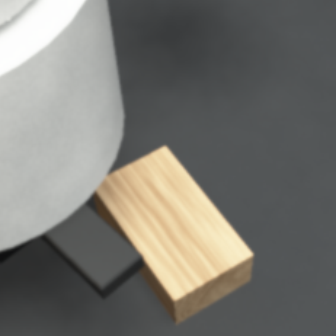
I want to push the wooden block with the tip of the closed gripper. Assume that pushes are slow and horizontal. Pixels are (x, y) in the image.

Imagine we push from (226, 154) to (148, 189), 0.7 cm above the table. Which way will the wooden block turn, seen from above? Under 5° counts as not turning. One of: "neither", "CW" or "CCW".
CCW
